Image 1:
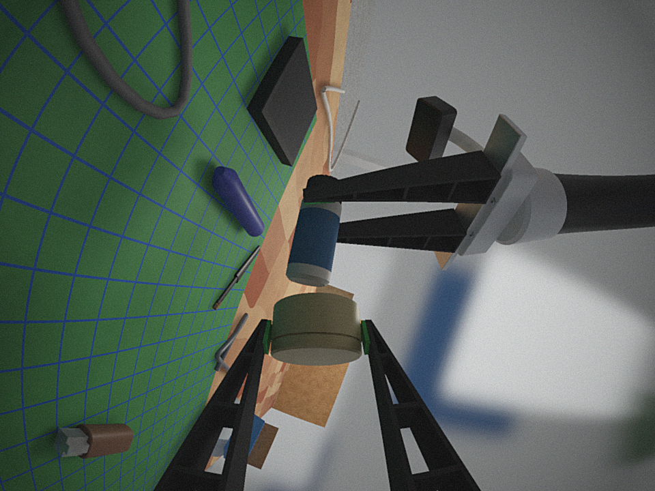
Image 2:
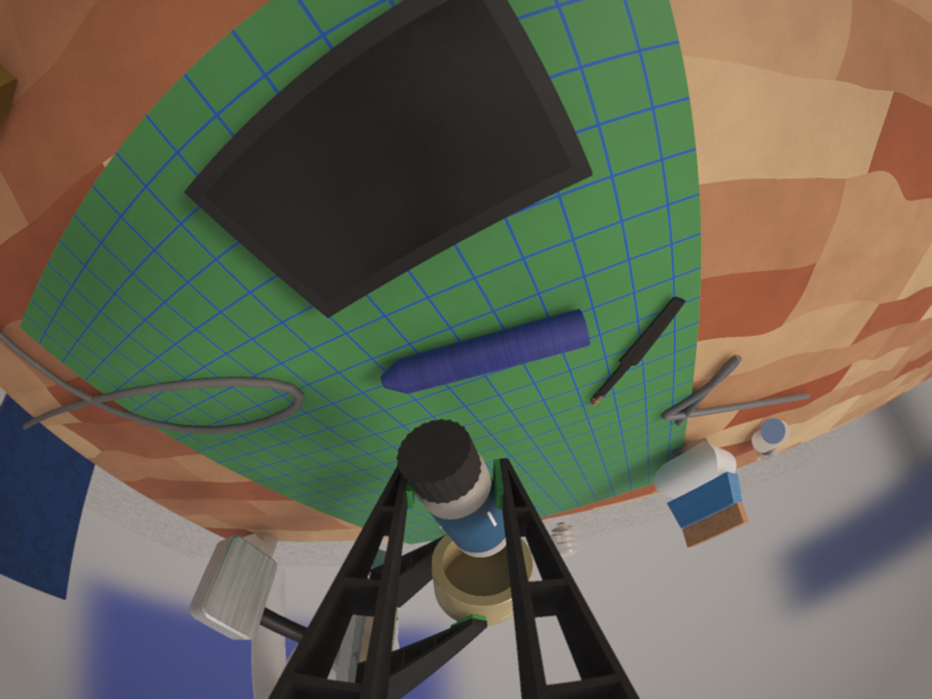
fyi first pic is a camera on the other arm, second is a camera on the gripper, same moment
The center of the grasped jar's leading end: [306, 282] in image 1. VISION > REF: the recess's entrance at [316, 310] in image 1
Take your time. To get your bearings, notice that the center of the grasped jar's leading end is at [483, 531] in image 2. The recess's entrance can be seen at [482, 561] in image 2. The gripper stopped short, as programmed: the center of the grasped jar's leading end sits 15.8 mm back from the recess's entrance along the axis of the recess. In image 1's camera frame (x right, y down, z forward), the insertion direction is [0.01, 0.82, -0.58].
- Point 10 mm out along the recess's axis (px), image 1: [316, 292]
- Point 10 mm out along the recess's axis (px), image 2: [483, 549]
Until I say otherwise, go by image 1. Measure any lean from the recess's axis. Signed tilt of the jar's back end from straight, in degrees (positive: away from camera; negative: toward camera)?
-17.2°
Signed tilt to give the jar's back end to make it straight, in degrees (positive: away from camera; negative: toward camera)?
+17.2°
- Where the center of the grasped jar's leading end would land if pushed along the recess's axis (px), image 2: [482, 551]
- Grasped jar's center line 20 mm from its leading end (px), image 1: [313, 247]
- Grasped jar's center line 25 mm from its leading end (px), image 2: [466, 504]
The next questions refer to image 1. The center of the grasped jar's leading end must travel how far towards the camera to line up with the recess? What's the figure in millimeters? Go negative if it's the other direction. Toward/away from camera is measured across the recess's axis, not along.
0.3
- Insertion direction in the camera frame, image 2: [0.00, 0.88, 0.48]
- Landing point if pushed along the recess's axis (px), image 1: [306, 310]
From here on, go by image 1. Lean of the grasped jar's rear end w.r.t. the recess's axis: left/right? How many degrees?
9.5° right
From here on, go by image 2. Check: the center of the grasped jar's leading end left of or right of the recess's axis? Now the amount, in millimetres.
0.4 mm left
